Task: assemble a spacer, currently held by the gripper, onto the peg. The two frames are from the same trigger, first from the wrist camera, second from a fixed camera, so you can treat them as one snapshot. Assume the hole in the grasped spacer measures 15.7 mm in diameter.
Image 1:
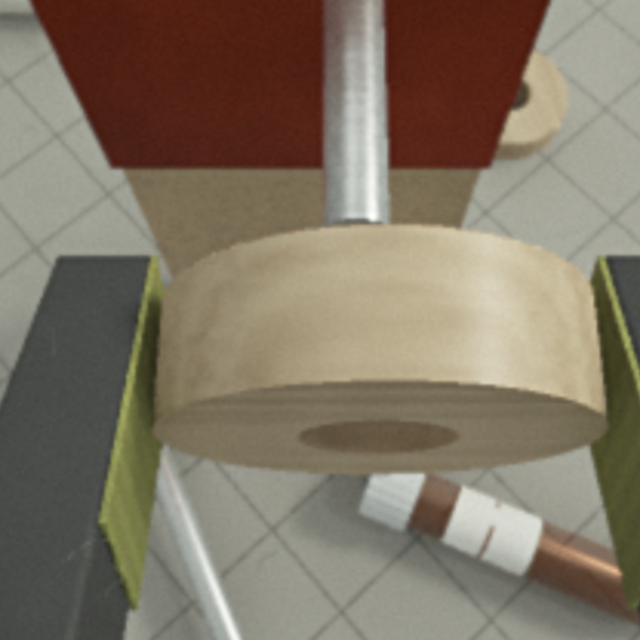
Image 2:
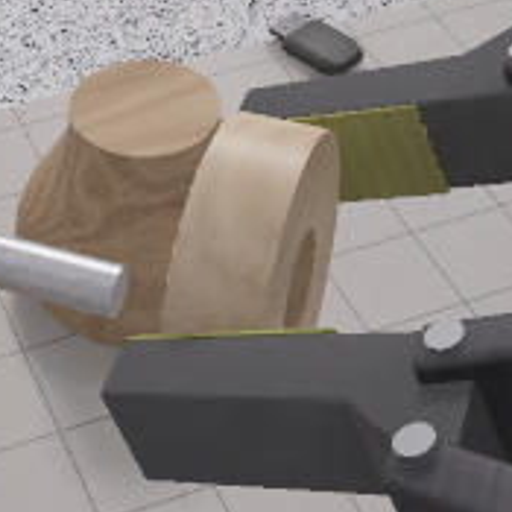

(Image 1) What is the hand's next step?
Shift the spacer 0.0084 m further from the camera. Then push it straight on.
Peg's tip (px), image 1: (356,231)
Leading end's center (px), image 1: (375,312)
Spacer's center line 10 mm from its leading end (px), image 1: (376,409)
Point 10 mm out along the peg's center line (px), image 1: (357,314)
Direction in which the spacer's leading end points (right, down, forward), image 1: [0.00, -0.92, 0.38]
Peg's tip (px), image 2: (119,292)
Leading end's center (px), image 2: (208,263)
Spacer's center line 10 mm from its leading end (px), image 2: (279,281)
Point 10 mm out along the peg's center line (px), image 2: (186,310)
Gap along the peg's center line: 0.0126 m
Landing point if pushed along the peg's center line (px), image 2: (121,242)
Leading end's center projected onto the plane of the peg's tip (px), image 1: (372,199)
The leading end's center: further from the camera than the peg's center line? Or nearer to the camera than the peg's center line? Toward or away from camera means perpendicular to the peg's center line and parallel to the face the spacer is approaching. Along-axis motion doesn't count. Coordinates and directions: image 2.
Nearer
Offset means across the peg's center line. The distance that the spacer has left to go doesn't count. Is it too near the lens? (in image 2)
Yes
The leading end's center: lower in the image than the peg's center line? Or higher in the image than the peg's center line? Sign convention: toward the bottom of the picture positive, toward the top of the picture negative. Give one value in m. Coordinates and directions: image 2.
-0.0068
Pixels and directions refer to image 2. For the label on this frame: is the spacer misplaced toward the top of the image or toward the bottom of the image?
Top
